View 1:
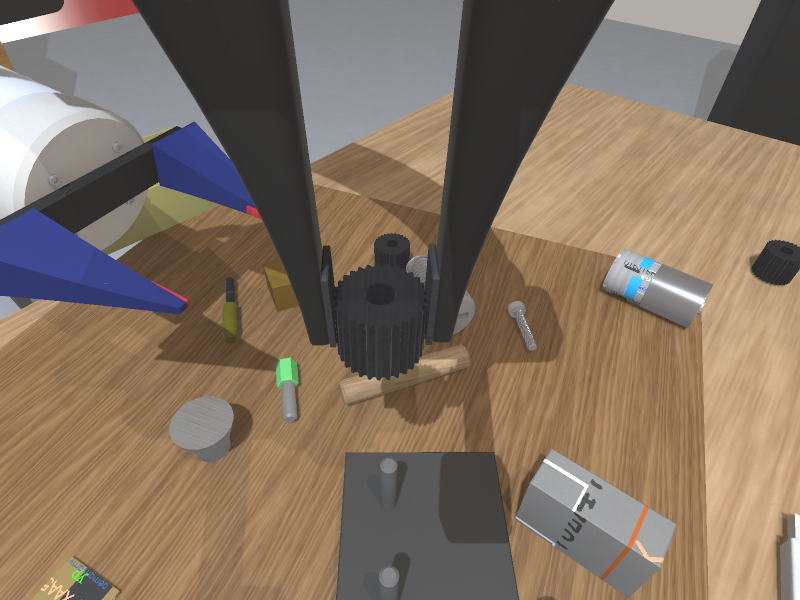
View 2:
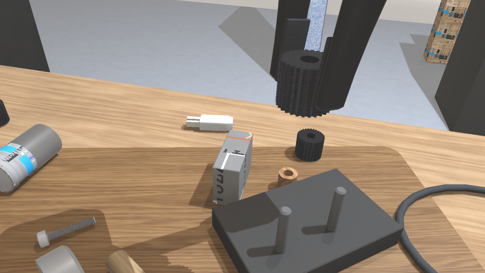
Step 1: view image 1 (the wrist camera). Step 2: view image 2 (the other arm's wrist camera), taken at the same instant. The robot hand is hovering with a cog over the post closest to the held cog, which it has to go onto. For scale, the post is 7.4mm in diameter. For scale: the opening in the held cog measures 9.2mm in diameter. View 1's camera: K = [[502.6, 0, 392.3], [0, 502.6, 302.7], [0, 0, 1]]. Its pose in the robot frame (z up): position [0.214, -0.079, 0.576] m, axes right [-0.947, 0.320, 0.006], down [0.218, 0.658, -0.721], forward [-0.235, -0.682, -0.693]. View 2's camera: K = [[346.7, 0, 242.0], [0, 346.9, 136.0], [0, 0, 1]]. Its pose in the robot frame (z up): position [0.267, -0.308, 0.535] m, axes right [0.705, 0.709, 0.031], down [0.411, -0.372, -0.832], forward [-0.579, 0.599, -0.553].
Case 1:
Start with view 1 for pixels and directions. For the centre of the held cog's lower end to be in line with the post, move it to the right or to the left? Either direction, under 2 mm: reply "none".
right

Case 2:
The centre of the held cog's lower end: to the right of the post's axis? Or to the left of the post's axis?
left
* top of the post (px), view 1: (388, 463)
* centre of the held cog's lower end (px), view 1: (380, 346)
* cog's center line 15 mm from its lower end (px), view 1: (380, 313)
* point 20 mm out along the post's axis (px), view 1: (388, 438)
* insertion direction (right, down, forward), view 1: [-0.01, 0.72, 0.69]
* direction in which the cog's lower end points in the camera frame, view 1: [-0.02, 0.72, 0.70]
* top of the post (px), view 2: (285, 209)
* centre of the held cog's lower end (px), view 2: (303, 103)
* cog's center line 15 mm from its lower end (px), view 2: (307, 75)
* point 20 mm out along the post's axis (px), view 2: (289, 184)
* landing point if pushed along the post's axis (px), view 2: (287, 212)
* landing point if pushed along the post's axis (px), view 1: (382, 463)

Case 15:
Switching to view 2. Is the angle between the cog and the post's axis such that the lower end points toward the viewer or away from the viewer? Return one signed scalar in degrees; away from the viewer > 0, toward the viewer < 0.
-1
